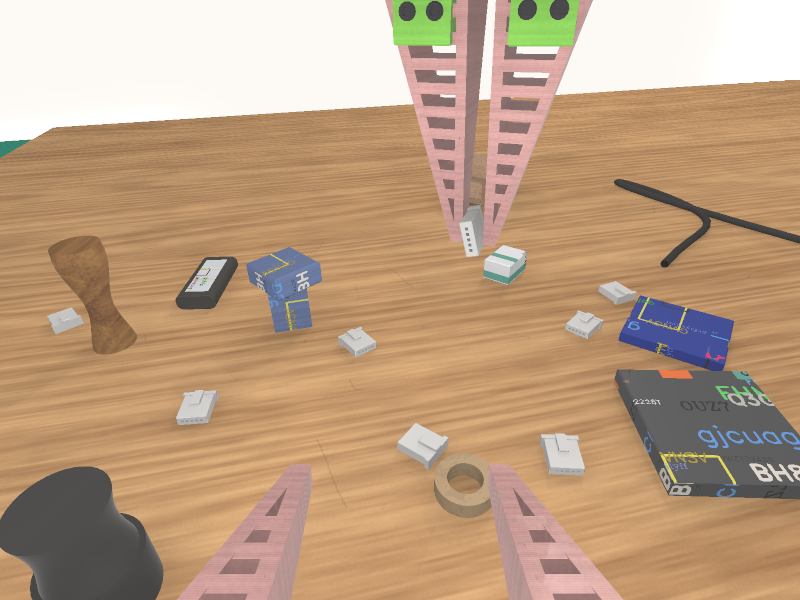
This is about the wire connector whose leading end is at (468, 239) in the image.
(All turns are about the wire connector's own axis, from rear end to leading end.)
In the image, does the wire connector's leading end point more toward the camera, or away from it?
Toward
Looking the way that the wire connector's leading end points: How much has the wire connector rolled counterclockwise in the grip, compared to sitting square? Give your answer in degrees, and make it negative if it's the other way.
-15
